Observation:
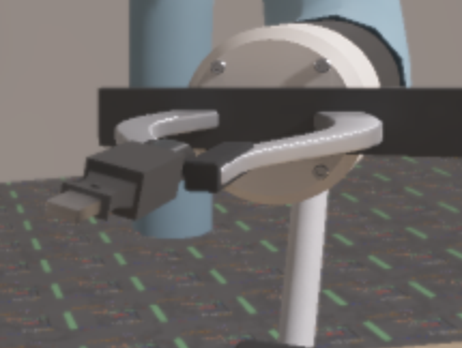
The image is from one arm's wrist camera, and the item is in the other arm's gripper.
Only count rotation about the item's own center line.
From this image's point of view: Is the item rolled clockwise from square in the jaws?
Yes
